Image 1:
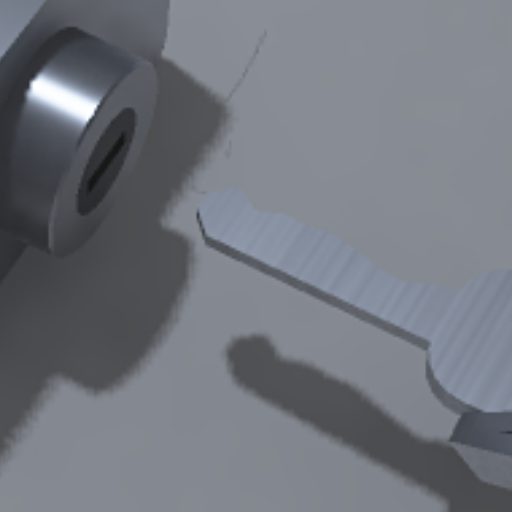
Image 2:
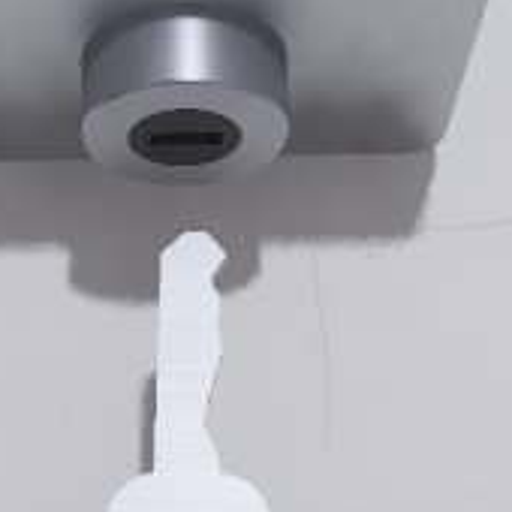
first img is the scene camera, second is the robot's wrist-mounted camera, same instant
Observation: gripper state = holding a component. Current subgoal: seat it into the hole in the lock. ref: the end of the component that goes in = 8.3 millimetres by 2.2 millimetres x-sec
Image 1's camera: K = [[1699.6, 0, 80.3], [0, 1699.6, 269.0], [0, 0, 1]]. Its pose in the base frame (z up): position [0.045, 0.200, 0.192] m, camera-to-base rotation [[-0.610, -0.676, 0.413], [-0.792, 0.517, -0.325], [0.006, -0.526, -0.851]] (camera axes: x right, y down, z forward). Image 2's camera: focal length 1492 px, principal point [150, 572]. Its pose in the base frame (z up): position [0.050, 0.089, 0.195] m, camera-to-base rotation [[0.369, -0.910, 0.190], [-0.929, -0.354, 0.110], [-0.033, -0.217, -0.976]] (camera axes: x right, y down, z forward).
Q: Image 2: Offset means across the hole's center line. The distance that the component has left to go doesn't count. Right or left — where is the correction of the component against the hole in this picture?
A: Left
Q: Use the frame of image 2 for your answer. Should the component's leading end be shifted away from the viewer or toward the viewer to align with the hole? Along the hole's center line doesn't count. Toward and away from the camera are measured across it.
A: toward
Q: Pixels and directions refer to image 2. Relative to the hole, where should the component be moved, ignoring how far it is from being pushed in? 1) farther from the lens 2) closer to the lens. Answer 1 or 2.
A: 2
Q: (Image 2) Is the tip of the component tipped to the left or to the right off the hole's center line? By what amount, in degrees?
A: right, 2°
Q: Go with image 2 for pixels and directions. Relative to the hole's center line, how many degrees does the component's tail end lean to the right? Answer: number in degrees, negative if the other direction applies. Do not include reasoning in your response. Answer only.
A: -2
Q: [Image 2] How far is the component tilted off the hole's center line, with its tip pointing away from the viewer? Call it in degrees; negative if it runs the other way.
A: 4
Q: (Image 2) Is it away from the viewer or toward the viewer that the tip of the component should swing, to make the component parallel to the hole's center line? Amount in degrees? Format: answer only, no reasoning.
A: toward, 4°
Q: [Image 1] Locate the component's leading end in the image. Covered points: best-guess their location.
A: [202, 205]
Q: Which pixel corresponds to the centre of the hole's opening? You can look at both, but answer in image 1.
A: [106, 161]
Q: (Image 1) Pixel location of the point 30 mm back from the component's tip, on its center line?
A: [430, 313]
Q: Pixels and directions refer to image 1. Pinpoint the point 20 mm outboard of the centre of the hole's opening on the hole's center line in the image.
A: [254, 232]
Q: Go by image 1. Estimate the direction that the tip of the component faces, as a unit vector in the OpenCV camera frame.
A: [-0.84, -0.42, 0.34]
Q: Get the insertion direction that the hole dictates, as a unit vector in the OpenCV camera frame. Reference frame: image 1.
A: [-0.86, -0.43, 0.26]
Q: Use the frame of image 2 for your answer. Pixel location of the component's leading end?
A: [195, 236]
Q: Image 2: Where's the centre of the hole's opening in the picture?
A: [184, 138]
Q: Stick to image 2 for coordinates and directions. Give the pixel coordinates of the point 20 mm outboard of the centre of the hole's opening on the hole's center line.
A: [186, 288]
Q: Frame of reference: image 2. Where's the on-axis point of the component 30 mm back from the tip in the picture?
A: [189, 463]
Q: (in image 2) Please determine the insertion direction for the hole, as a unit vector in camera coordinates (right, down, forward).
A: [0.00, -0.98, 0.22]
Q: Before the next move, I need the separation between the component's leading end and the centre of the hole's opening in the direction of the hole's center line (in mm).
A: 13 mm
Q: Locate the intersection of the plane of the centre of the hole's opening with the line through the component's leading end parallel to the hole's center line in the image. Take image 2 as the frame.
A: [194, 144]
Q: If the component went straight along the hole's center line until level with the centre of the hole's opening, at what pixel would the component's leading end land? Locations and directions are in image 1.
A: [111, 161]
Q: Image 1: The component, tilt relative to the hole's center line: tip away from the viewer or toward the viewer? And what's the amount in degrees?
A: away, 5°
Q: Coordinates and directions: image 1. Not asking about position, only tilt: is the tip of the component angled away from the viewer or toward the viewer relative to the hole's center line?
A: away
